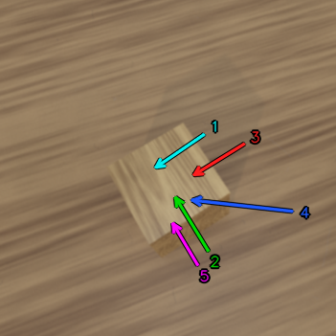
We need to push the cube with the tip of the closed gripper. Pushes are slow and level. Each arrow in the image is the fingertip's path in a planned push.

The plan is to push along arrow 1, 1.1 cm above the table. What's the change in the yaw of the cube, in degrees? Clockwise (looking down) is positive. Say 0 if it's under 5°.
-38
